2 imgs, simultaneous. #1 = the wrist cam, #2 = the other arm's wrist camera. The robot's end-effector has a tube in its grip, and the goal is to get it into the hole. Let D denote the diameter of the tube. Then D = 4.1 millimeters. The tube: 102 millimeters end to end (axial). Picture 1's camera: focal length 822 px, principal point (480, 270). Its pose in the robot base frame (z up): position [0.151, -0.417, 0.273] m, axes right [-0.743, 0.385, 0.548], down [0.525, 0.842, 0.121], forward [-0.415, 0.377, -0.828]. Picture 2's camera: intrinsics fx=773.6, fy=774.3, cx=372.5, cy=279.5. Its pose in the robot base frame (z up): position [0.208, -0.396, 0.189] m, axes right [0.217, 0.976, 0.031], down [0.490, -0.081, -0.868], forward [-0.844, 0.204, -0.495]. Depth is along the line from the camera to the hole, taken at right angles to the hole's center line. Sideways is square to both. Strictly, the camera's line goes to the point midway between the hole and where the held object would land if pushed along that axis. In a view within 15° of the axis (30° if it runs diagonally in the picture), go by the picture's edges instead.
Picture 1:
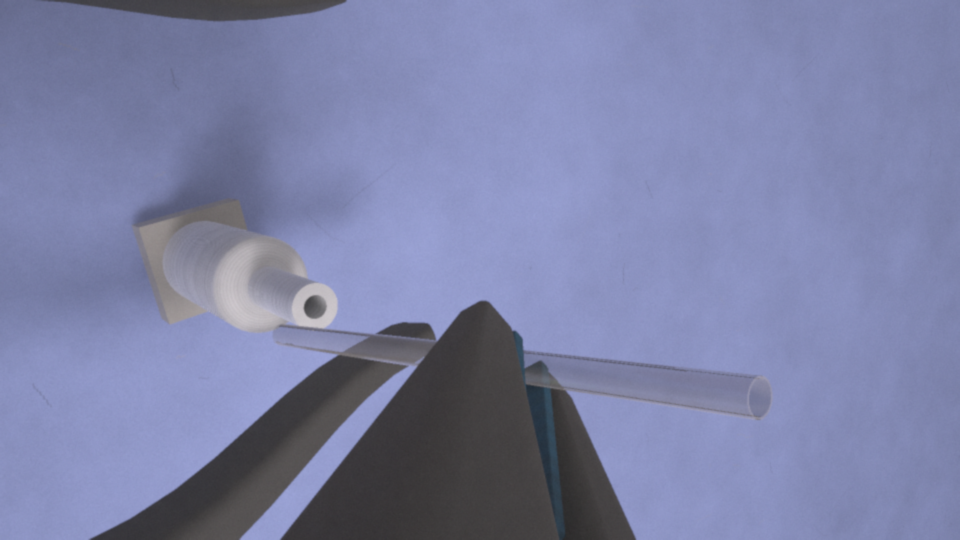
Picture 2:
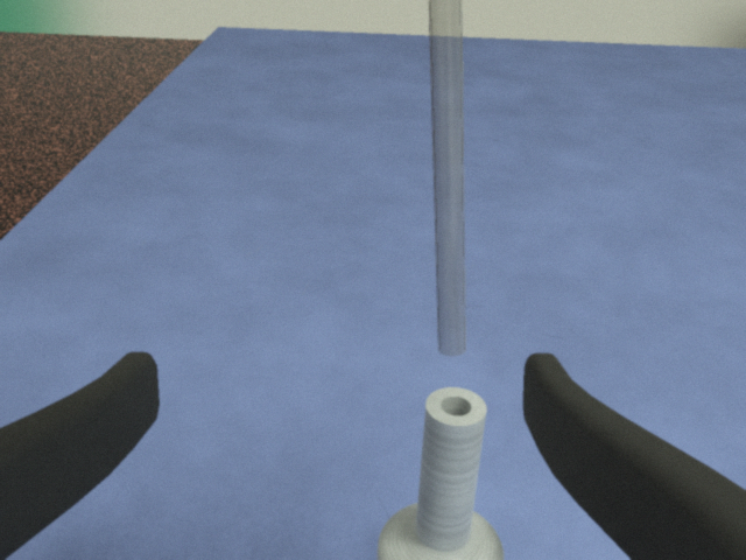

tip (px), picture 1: (282, 334)
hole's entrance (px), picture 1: (315, 307)
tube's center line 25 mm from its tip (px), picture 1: (348, 343)
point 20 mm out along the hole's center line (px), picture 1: (352, 322)
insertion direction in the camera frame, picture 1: [-0.55, -0.12, 0.83]
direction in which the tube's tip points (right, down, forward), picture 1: [-0.62, 0.00, 0.78]
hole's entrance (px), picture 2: (456, 406)
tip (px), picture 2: (452, 349)
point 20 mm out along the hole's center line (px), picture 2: (466, 310)
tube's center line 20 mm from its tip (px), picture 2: (449, 218)
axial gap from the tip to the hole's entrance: 23 mm
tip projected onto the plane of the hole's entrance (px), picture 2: (440, 466)
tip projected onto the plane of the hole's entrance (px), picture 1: (245, 315)
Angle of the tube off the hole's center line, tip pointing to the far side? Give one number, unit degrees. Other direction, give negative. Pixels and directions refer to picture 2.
-6.4
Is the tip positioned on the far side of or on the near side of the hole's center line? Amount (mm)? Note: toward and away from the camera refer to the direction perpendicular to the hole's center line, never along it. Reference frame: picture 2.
16 mm to the near side
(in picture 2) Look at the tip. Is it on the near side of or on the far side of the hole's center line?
near side
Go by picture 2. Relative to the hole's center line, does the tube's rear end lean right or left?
left
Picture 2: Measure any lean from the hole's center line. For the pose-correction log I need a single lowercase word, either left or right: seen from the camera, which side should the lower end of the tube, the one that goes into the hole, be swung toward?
left
